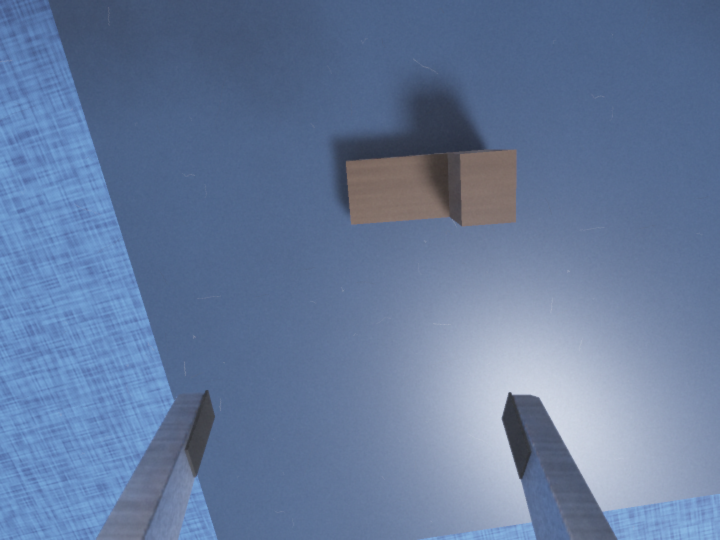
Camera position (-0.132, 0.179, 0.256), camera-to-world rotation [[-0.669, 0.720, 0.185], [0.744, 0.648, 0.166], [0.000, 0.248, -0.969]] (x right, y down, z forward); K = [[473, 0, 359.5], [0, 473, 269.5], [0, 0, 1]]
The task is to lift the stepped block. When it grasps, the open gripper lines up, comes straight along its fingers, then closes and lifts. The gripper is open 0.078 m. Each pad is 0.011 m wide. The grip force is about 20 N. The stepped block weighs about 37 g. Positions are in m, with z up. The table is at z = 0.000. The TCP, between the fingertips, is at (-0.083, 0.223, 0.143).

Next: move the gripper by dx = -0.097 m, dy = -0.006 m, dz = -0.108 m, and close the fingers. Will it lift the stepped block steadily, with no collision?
No

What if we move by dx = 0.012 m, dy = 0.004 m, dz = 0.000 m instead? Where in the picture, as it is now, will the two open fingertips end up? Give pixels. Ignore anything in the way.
(196, 443) and (482, 445)

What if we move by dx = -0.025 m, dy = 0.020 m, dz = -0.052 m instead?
(338, 318) and (549, 319)

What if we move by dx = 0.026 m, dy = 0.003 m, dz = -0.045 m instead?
(212, 392) and (423, 394)

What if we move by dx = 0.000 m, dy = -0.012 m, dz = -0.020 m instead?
(200, 345) and (458, 347)
